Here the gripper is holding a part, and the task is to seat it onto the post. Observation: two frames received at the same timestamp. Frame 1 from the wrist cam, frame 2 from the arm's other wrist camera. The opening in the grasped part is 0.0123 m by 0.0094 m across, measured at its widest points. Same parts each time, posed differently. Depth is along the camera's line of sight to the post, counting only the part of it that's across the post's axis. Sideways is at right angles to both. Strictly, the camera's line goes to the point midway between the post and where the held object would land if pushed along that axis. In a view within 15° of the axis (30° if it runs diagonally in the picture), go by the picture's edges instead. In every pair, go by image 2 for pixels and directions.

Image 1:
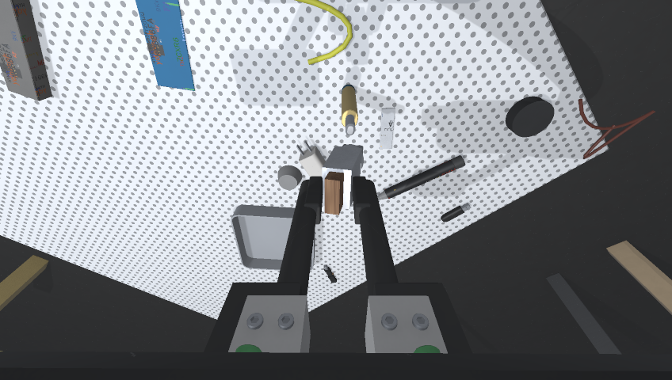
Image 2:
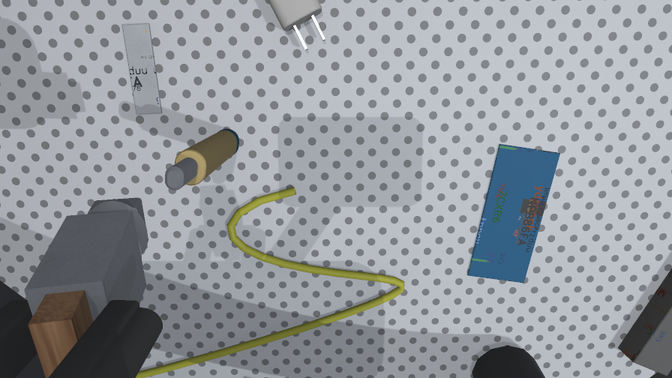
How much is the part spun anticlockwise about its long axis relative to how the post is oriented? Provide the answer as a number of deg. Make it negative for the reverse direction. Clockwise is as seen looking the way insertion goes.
8
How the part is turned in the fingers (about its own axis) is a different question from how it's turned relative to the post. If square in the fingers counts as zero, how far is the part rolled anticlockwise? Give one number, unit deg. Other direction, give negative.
-1
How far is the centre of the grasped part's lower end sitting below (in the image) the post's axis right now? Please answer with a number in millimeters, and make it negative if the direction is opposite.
2.9
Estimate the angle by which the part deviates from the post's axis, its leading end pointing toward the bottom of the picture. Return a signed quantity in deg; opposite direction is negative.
-10
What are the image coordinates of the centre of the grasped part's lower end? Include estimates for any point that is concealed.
(122, 221)
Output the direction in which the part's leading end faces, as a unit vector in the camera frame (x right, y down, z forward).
[-0.22, -0.41, 0.89]

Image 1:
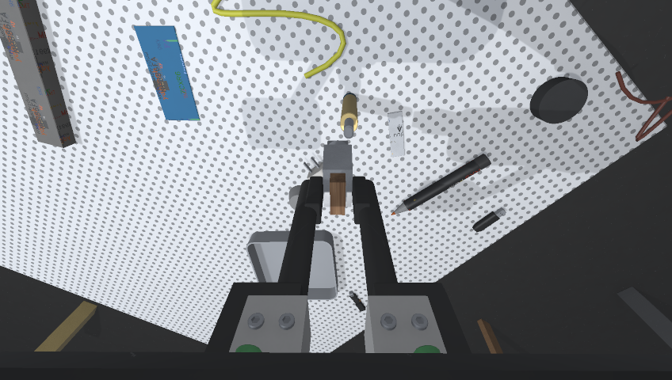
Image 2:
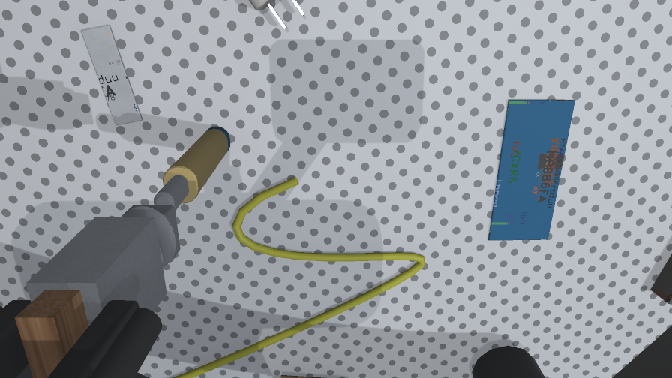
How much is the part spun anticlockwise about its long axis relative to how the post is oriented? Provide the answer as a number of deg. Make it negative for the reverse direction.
0
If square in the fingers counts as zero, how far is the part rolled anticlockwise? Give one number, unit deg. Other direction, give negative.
0
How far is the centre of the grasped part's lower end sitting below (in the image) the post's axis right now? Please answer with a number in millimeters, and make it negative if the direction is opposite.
-3.9
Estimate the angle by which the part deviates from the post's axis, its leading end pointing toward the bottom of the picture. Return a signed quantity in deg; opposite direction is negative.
-1
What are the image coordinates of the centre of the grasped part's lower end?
(156, 228)
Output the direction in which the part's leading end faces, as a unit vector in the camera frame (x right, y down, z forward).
[0.00, -0.36, 0.93]

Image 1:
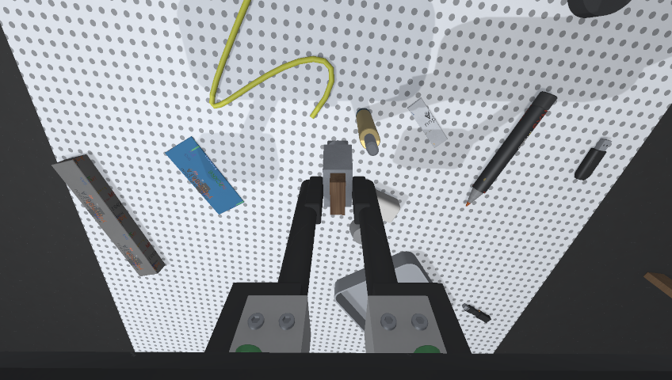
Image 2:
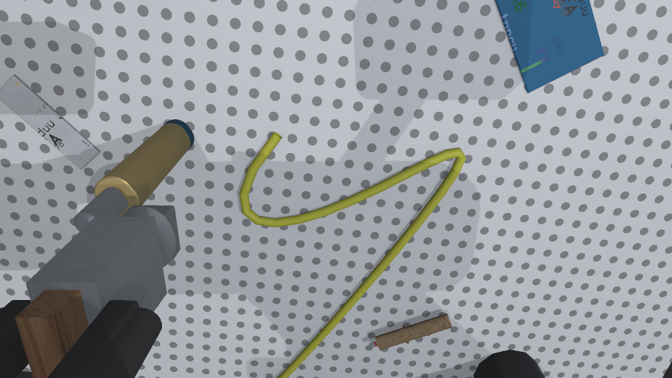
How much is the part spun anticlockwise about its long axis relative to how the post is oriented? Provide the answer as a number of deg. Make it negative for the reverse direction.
-29
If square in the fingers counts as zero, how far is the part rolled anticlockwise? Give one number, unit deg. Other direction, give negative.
0
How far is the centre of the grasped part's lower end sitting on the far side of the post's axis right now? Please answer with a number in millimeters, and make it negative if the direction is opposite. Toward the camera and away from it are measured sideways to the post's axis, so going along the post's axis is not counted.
-18.2
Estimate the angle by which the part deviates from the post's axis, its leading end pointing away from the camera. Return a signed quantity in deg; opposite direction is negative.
1
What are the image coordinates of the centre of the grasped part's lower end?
(156, 228)
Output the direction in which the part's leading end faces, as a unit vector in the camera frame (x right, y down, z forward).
[0.00, -0.36, 0.93]

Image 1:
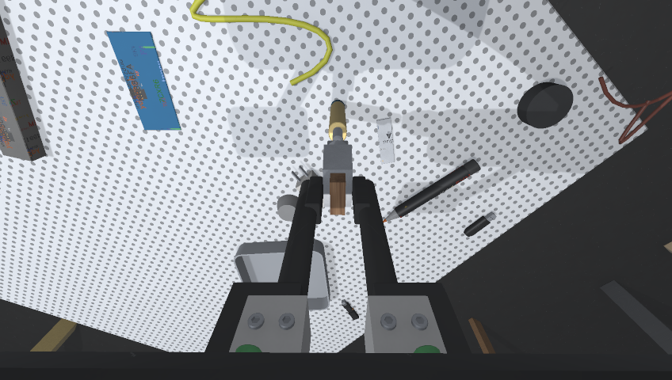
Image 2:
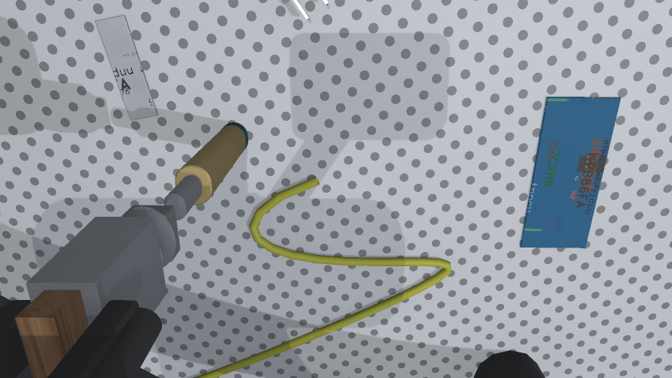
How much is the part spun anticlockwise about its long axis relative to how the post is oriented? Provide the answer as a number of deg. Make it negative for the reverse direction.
0
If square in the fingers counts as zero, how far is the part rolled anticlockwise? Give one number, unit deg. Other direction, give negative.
0
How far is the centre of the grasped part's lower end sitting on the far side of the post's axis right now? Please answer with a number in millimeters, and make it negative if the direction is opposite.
0.0
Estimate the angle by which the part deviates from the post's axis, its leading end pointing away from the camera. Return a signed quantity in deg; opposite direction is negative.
0
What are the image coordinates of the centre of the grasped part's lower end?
(156, 228)
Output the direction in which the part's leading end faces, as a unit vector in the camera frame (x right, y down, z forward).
[0.00, -0.36, 0.93]

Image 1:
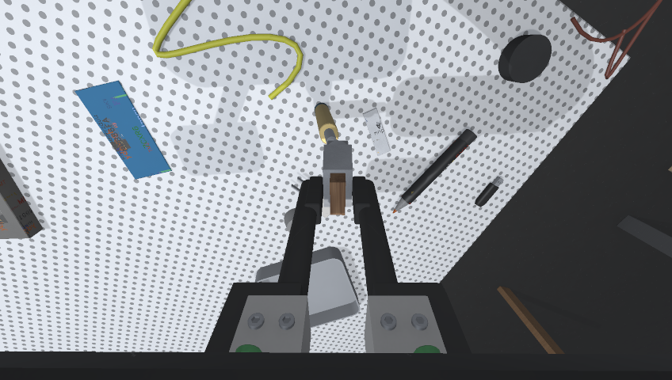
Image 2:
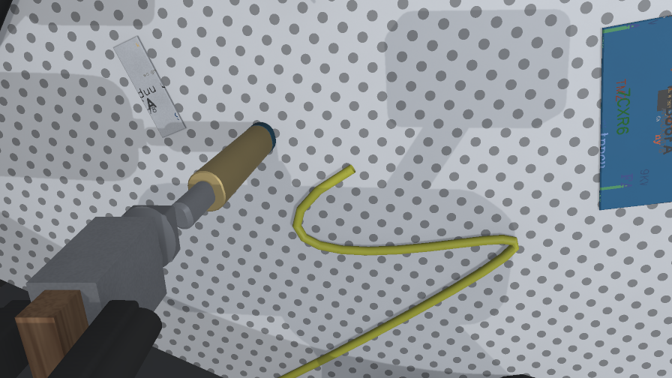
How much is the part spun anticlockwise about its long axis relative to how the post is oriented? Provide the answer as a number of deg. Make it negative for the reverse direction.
-12
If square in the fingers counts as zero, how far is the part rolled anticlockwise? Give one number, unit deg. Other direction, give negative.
0
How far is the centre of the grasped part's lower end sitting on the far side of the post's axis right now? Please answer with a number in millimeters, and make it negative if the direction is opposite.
0.8
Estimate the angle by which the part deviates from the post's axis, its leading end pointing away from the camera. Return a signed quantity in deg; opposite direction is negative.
6
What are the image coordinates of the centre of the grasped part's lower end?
(156, 228)
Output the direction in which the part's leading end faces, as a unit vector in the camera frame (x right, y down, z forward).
[0.00, -0.36, 0.93]
